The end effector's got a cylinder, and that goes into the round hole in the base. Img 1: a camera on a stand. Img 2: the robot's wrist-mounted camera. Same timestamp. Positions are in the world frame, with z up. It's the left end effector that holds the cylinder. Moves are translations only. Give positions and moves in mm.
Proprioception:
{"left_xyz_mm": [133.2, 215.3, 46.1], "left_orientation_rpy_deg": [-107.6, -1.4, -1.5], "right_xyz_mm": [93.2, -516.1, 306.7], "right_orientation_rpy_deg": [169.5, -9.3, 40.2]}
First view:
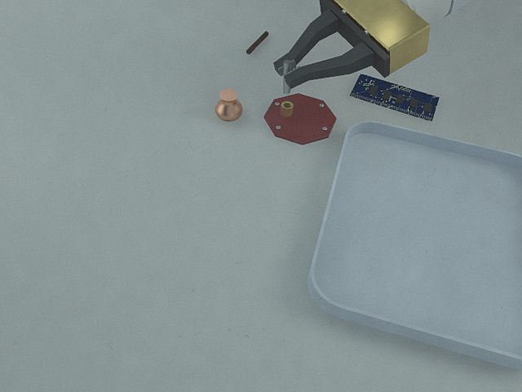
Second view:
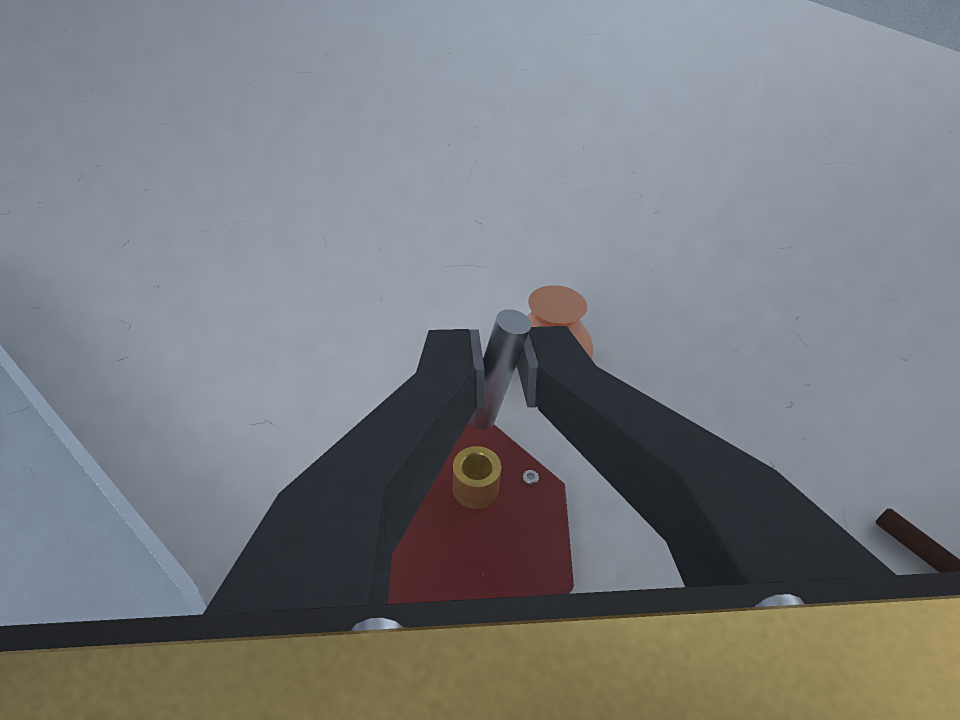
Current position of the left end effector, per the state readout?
[133.2, 215.3, 46.1]

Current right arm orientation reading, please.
[169.5, -9.3, 40.2]

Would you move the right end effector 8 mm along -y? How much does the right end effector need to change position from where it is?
[0.0, -8.0, 0.0]
